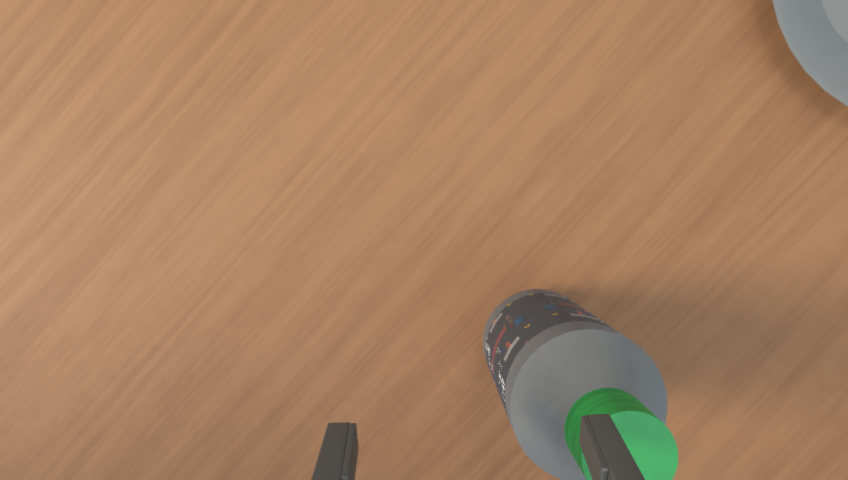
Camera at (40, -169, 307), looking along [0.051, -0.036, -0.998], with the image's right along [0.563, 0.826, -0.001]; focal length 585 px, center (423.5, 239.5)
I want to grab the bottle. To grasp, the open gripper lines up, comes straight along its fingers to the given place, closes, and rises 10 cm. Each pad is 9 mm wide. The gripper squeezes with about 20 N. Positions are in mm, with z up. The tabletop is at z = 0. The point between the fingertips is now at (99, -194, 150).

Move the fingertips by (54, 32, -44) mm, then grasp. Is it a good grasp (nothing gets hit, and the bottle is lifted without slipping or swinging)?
No

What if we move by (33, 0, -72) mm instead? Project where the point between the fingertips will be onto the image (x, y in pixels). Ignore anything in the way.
(501, 428)

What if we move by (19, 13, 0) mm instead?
(545, 461)

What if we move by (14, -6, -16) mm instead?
(474, 459)

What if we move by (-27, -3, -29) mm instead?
(406, 334)

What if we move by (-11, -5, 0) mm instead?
(431, 410)

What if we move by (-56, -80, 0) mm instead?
(113, 428)

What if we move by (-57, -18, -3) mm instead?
(300, 296)
